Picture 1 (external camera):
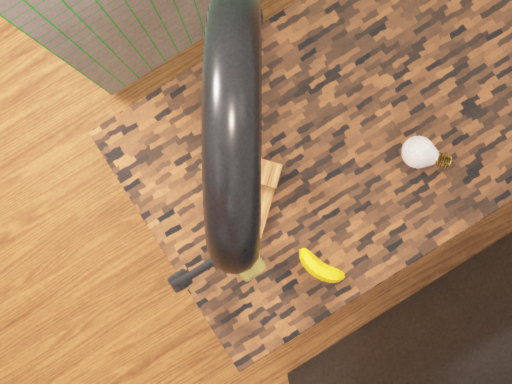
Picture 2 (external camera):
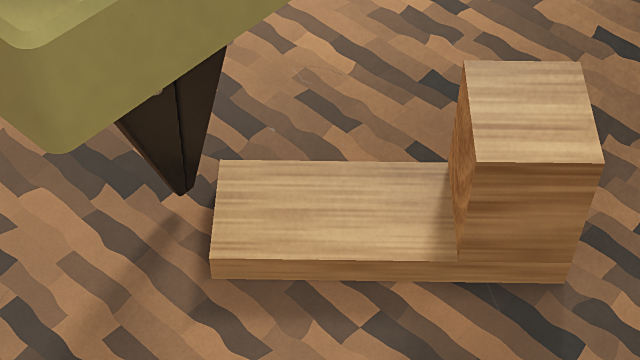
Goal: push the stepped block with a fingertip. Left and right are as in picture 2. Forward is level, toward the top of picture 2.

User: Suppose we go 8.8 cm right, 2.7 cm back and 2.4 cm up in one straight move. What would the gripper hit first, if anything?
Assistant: The stepped block
